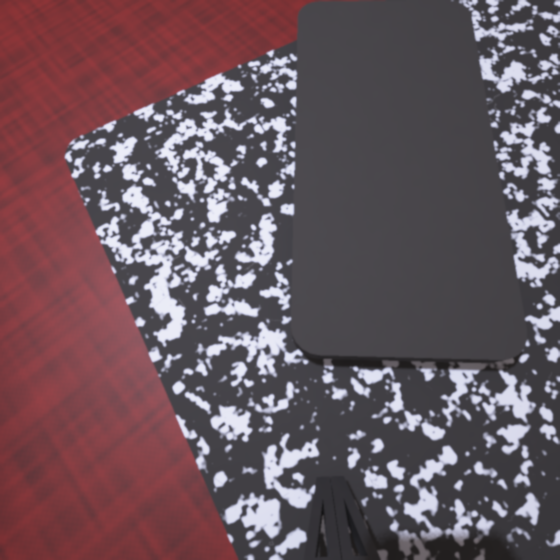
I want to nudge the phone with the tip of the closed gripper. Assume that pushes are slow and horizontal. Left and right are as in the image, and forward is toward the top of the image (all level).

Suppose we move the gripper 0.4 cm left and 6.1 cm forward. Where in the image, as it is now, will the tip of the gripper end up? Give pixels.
(310, 289)

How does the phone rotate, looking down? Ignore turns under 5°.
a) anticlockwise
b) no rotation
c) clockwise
c

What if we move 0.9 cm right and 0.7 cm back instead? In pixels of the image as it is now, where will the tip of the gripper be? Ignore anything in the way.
(363, 511)

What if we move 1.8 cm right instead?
(390, 484)
